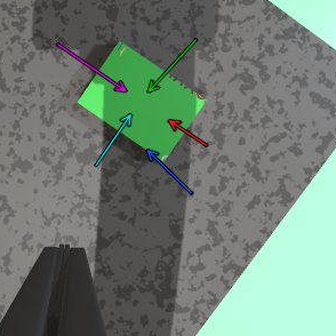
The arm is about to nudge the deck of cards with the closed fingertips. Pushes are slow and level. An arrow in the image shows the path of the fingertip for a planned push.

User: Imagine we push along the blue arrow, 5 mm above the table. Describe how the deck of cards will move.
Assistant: It slides, and turns clockwise by about 10° (seen from above).
